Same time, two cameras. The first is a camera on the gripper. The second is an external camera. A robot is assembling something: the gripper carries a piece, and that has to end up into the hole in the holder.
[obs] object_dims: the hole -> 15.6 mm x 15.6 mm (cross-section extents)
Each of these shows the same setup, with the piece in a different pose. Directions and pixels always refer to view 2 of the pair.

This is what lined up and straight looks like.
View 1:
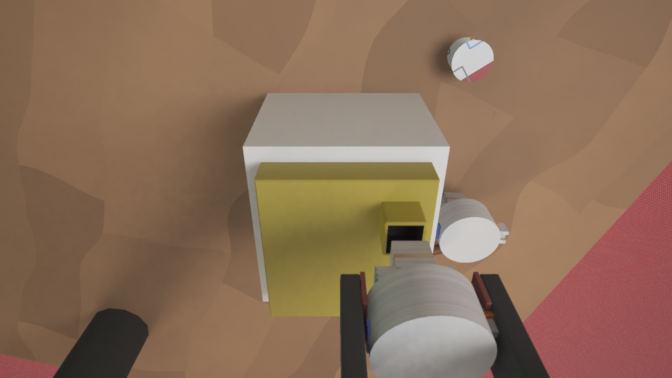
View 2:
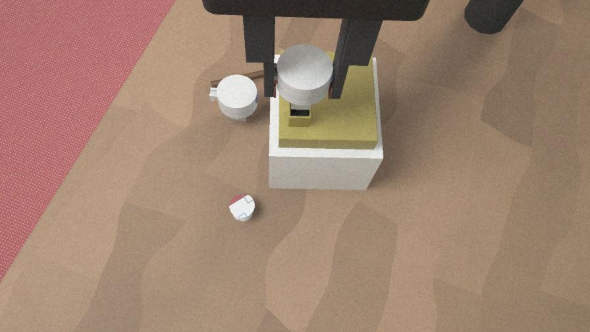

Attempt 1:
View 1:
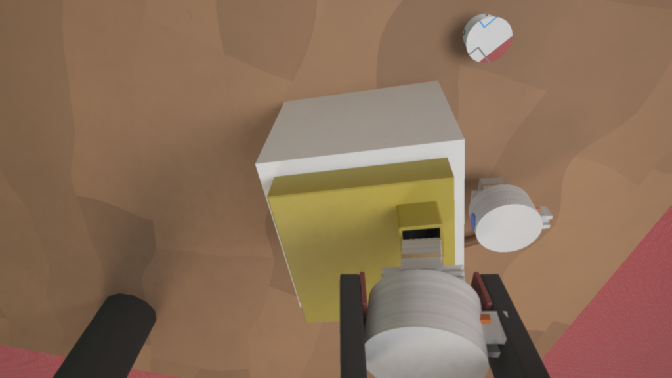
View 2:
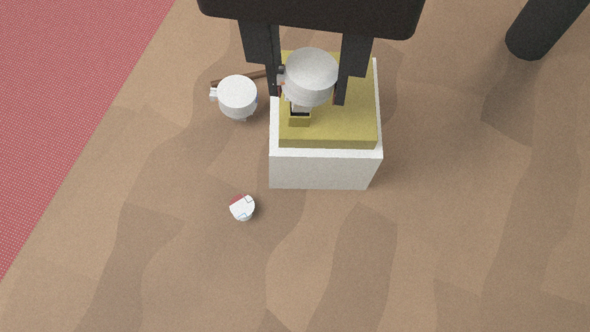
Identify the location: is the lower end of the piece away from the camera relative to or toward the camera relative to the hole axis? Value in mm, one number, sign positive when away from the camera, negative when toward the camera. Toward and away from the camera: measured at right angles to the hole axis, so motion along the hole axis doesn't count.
0.0

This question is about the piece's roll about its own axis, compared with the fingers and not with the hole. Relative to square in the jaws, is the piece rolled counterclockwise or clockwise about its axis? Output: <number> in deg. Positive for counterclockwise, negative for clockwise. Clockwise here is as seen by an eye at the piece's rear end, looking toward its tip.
14

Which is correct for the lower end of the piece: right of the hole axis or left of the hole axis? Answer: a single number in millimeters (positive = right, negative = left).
0.0
